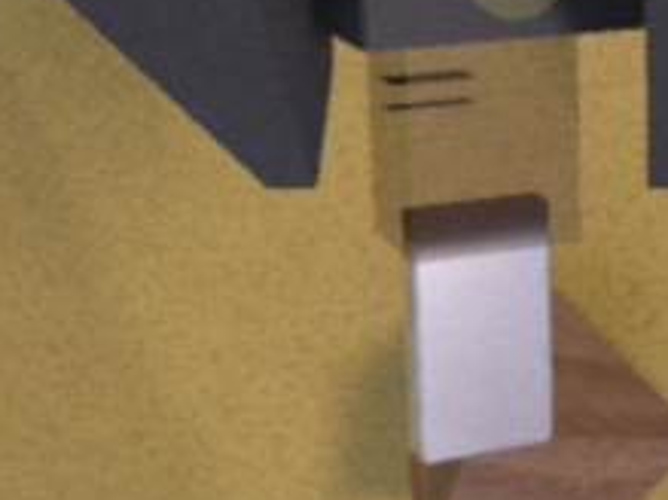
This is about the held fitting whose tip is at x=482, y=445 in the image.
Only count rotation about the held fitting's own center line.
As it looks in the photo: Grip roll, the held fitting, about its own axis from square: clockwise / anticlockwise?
Anticlockwise

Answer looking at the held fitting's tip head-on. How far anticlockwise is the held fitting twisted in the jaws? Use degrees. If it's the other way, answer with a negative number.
-26

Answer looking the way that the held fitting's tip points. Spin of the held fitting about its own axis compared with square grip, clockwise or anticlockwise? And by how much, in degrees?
Anticlockwise, 26°
